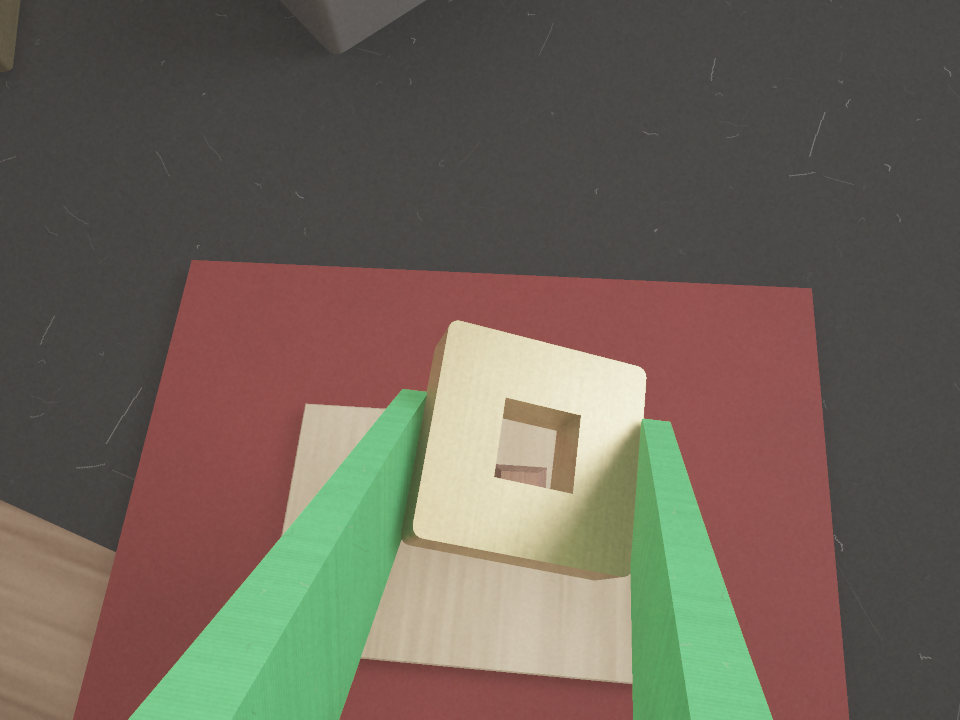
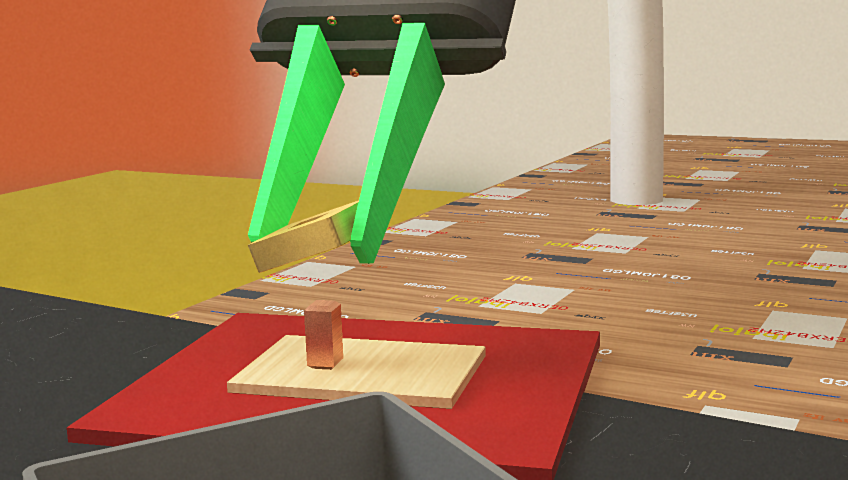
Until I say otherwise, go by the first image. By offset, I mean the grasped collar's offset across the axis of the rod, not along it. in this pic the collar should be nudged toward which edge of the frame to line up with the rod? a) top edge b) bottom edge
b

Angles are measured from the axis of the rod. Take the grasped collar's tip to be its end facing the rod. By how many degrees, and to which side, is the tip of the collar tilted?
19° to the left

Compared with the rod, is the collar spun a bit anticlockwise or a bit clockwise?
clockwise

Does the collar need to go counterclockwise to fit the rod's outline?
Yes

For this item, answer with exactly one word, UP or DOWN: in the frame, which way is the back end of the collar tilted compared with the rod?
DOWN

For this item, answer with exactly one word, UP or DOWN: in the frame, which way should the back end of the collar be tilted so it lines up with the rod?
UP
